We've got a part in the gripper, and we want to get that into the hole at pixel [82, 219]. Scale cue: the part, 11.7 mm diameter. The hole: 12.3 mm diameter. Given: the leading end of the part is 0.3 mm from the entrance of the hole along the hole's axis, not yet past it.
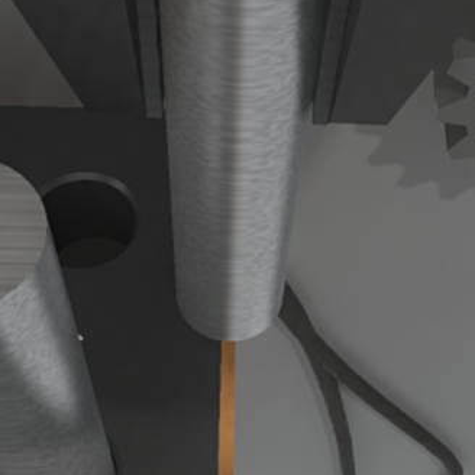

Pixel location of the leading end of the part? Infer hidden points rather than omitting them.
[229, 294]
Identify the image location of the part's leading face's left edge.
[177, 299]
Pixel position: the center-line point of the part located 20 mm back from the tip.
[234, 183]
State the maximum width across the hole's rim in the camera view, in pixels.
107
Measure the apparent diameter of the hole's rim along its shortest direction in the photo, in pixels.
86
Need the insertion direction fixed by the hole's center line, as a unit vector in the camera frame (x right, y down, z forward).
[-0.01, 0.41, 0.91]
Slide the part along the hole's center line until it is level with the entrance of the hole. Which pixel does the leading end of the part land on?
[229, 295]
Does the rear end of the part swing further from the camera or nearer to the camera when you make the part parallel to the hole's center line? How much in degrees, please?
2° further
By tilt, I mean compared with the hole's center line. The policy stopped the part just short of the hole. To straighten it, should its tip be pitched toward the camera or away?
Its tip should be pitched toward the camera.
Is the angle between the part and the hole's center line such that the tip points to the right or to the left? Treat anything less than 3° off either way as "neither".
neither
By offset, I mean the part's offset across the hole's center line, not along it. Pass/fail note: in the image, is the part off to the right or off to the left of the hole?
Off to the right
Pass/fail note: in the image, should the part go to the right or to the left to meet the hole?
To the left
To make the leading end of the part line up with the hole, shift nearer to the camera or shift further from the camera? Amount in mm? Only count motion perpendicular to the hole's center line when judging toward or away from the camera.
12.1 mm further
